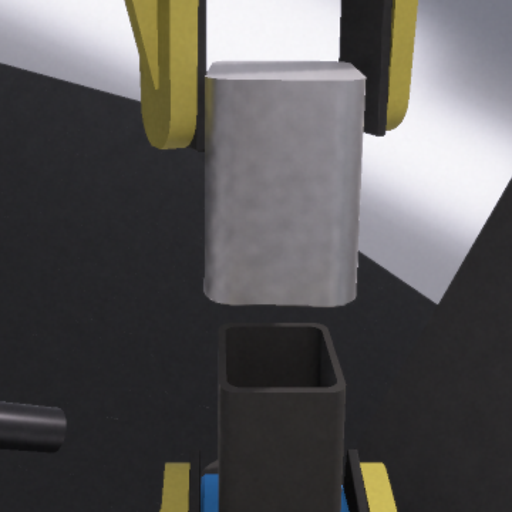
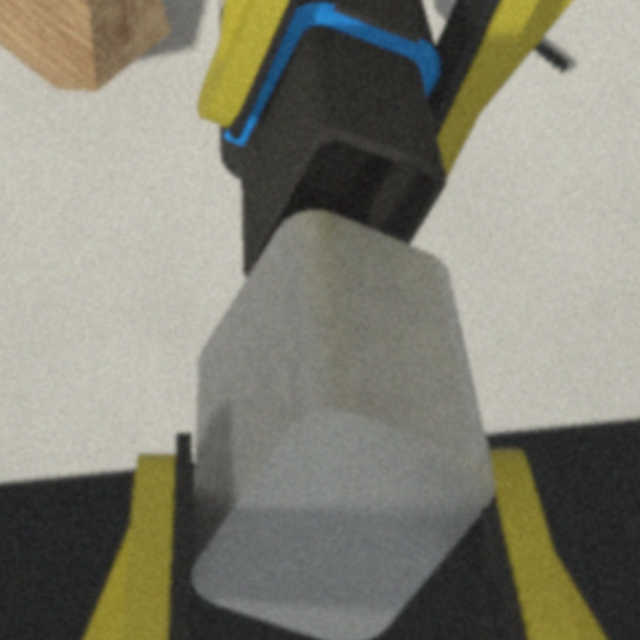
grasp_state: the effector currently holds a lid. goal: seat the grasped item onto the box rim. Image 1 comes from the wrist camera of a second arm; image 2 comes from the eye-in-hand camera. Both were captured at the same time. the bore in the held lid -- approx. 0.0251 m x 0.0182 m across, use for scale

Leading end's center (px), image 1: (278, 273)
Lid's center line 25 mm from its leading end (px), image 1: (282, 101)
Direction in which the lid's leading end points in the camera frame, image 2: [0.00, -0.49, 0.87]
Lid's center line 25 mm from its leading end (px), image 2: (336, 496)
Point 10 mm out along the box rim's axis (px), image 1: (278, 287)
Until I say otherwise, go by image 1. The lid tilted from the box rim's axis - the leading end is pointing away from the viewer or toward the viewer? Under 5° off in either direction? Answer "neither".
neither
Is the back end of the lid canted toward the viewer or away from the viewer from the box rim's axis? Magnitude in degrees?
0°
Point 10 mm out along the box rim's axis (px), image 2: (350, 281)
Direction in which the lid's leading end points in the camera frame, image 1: [0.00, 0.97, 0.24]
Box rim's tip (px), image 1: (277, 354)
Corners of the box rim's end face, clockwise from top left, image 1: (218, 322), (326, 322), (348, 392), (219, 392)
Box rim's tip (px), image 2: (343, 226)
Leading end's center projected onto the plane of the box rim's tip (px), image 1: (277, 336)
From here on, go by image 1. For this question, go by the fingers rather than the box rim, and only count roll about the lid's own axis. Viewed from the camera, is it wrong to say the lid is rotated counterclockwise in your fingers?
Yes
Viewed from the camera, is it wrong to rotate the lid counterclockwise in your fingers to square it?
No
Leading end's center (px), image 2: (321, 321)
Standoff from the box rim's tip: 9.9 mm
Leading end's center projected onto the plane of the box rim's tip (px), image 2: (316, 266)
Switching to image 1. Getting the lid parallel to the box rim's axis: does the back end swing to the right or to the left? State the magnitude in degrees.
0°
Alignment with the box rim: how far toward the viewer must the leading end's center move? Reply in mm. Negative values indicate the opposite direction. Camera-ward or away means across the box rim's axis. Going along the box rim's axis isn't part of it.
6.5
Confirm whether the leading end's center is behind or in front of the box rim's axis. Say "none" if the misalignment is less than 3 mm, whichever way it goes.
Behind
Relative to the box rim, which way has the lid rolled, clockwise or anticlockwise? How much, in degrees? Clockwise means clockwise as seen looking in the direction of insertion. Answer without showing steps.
Clockwise, 3°
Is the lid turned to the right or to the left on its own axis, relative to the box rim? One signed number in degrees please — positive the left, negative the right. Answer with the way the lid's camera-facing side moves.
3
